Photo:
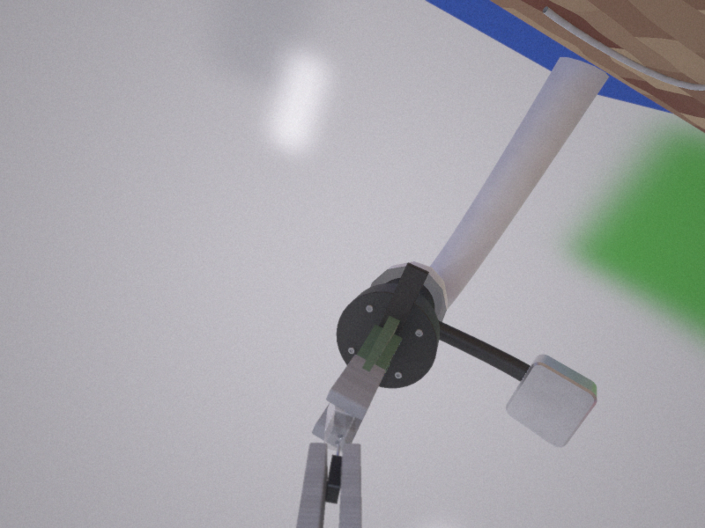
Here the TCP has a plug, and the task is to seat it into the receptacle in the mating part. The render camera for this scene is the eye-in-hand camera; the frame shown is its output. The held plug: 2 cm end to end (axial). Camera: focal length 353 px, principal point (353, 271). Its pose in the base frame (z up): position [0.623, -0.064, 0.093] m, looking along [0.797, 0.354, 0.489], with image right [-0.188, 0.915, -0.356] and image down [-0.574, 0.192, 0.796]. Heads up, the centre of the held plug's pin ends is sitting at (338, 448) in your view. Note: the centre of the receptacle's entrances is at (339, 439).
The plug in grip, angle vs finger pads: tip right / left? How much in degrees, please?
Right, 3°
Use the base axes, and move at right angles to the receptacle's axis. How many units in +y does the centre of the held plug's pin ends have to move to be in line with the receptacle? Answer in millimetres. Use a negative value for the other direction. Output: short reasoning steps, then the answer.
Move right ≈ 0.0 mm, along [-0.21, 0.93, -0.30]
Move away from the camera ≈ -0.1 mm, along [-0.27, 0.24, 0.93]
y: 0.0 × 0.93 + -0.1 × 0.24 = 0.0 mm
So: 0.0
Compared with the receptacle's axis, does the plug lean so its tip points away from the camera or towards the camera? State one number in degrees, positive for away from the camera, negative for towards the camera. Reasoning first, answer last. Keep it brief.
If it were straight, the plug would be seen about 46° from end-on
It's seen about 45° from end-on
Its tail end leans 46 - 45 = 1° towards the camera, so its tip points away from the camera
So: 1
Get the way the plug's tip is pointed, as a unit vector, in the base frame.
[0.92, 0.34, 0.20]
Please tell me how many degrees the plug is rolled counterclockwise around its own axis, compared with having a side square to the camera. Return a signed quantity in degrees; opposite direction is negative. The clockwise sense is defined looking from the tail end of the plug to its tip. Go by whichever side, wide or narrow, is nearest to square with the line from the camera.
-3
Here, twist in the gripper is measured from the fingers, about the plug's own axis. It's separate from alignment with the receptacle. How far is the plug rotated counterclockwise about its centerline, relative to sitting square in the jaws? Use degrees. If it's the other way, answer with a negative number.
-8
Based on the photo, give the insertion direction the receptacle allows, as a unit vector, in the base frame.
[0.94, 0.28, 0.20]
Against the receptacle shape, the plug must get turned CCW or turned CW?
CW
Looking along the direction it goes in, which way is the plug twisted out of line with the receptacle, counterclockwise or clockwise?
It's twisted 11° counterclockwise out of line.
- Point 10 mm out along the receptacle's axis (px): (337, 460)
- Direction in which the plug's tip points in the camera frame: [0.06, -0.30, 0.95]
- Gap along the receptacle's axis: 4.3 mm
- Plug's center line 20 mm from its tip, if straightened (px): (335, 495)
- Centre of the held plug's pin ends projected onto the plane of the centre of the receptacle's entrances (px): (339, 439)
